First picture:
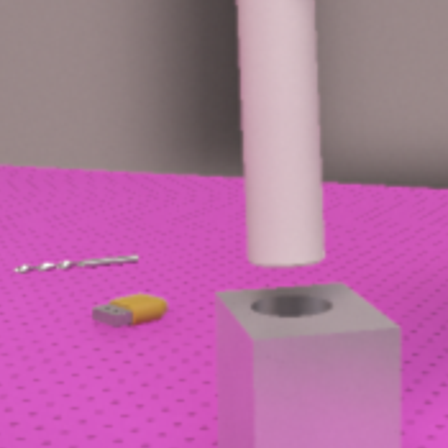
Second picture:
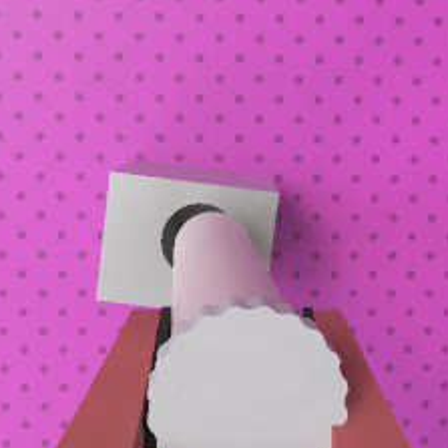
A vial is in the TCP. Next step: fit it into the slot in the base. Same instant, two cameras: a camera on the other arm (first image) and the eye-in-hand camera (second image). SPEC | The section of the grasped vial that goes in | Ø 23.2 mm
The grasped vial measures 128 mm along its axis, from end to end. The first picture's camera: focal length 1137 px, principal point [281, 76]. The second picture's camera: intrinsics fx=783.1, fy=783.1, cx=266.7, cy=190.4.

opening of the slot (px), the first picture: [291, 305]
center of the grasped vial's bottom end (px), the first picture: [286, 261]
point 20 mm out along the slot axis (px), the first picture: [290, 239]
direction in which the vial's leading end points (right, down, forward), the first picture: [0.04, 1.00, 0.00]
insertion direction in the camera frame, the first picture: [0.01, 1.00, 0.06]
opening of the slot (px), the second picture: [199, 241]
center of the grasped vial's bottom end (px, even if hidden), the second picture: [212, 249]
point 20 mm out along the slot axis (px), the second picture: [197, 253]
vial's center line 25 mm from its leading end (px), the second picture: [216, 264]
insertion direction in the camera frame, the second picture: [-0.04, -0.10, 0.99]
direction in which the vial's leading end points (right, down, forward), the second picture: [-0.11, -0.10, 0.99]
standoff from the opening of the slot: 12.5 mm
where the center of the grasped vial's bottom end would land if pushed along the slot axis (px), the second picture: [213, 242]
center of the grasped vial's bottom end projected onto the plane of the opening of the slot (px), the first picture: [286, 302]
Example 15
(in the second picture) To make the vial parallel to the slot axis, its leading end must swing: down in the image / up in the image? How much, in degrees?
0.2 degrees up
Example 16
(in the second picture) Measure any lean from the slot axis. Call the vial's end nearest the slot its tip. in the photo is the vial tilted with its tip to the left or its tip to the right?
left
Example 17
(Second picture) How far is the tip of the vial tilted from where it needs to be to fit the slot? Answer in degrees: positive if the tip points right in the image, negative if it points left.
-3.8°
